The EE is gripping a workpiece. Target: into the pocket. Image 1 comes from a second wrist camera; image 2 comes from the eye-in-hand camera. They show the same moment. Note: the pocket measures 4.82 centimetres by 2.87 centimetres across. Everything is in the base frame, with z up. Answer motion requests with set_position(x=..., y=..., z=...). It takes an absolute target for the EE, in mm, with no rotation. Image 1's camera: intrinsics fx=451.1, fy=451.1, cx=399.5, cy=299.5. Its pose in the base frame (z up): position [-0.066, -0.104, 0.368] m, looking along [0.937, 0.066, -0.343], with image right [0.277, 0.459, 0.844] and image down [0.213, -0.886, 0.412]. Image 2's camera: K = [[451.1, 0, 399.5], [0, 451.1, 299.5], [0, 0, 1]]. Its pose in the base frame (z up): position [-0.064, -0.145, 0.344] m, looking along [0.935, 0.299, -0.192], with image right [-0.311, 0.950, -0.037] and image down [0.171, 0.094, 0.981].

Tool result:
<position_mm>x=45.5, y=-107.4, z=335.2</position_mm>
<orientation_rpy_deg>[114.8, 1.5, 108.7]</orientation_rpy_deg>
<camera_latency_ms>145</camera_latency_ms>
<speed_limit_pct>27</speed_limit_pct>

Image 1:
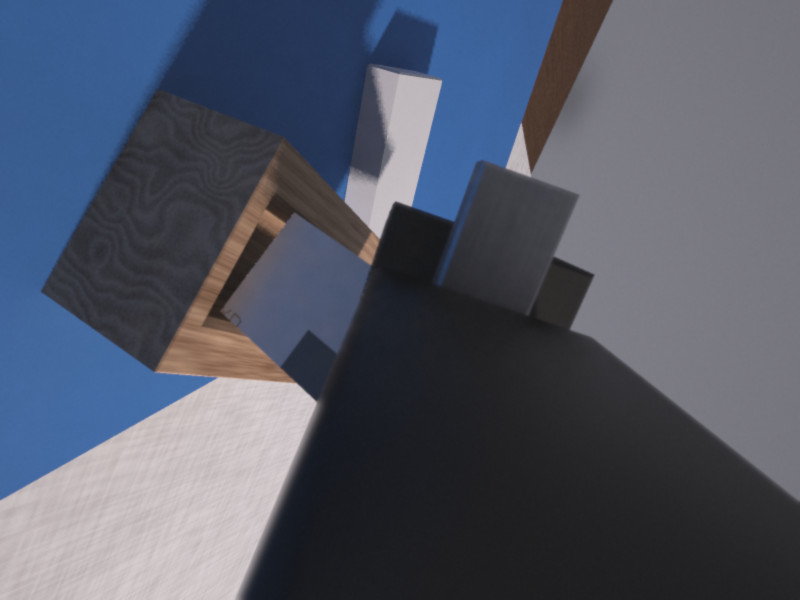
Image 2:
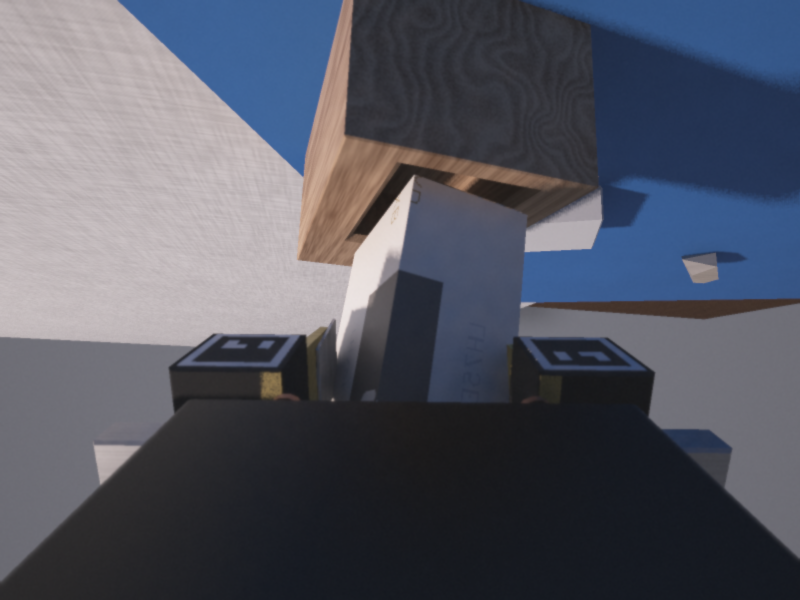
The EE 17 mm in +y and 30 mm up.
set_position(x=45.5, y=-90.4, z=365.2)

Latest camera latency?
145 ms
